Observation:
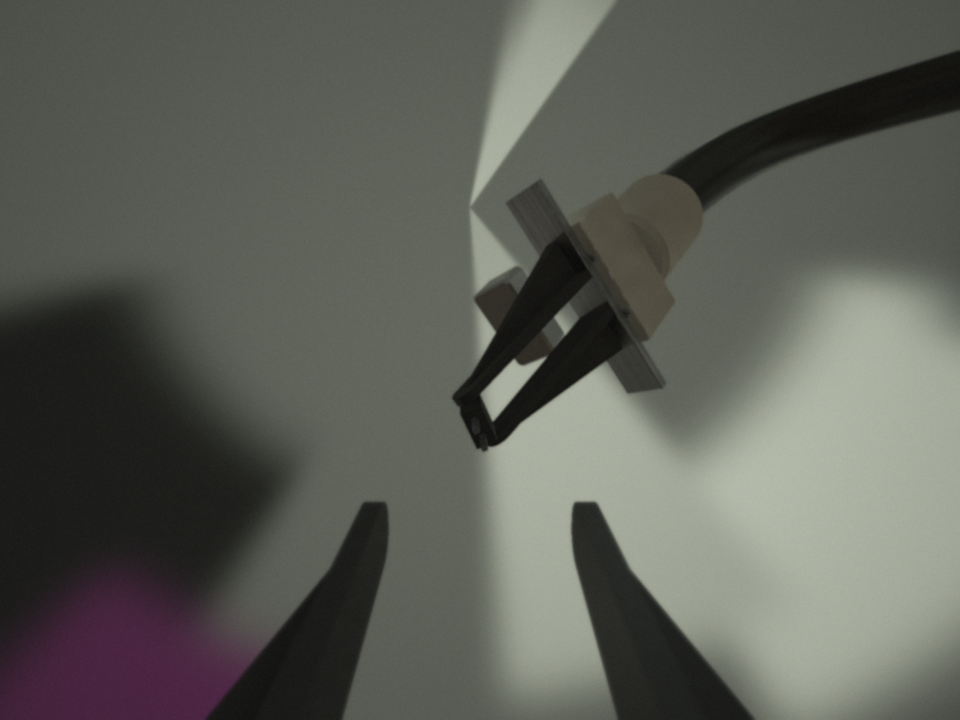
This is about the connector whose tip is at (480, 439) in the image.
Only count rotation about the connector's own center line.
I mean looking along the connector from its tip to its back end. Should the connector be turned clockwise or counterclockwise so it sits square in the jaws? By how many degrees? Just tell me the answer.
11 degrees counterclockwise
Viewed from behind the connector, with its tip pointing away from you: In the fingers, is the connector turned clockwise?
No
